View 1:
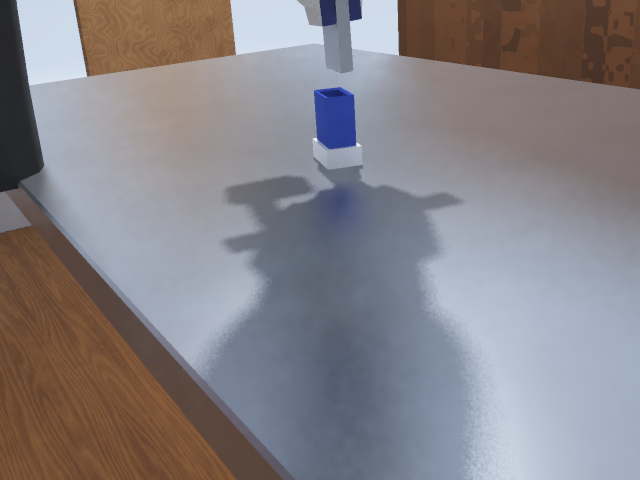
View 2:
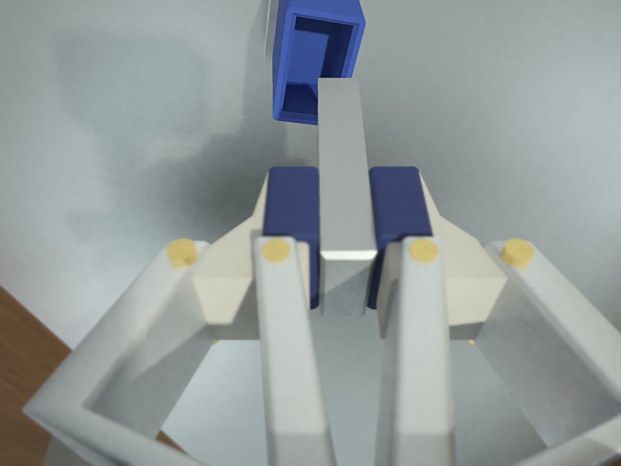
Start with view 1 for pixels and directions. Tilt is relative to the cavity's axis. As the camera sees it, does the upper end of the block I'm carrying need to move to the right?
Yes
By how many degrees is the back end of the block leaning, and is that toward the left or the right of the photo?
1.5°, toward the left.
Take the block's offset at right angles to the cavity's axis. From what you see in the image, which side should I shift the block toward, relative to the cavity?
The left
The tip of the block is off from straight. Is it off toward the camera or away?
away
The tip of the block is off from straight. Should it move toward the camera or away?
toward
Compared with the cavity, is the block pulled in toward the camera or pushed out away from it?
Pulled in
